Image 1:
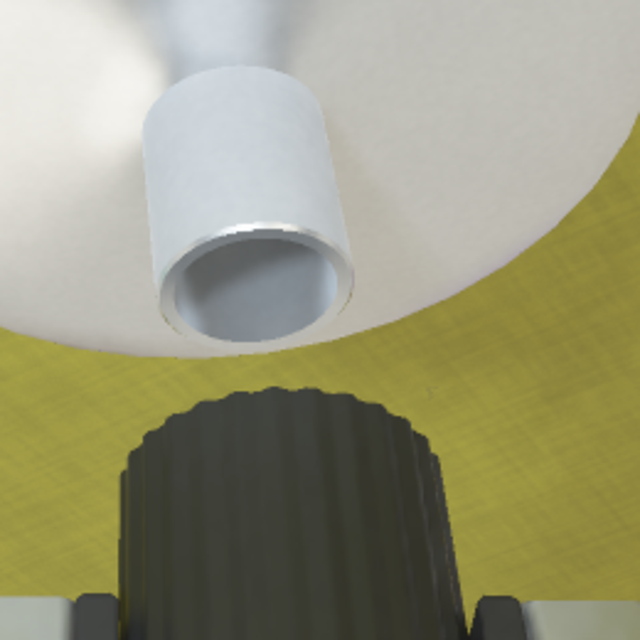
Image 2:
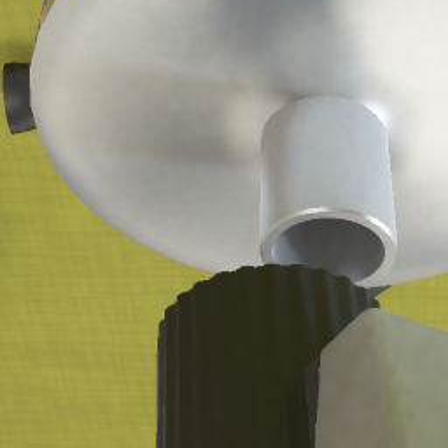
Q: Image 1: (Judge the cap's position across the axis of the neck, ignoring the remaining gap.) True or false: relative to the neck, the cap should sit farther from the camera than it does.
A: False
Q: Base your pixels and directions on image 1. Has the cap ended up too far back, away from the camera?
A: Yes
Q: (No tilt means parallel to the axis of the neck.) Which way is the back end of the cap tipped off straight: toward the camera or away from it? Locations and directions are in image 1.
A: The back end is tipped toward the camera.
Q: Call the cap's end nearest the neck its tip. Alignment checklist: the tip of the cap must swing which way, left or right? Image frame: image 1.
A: left
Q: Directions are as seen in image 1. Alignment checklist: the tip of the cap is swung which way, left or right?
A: right
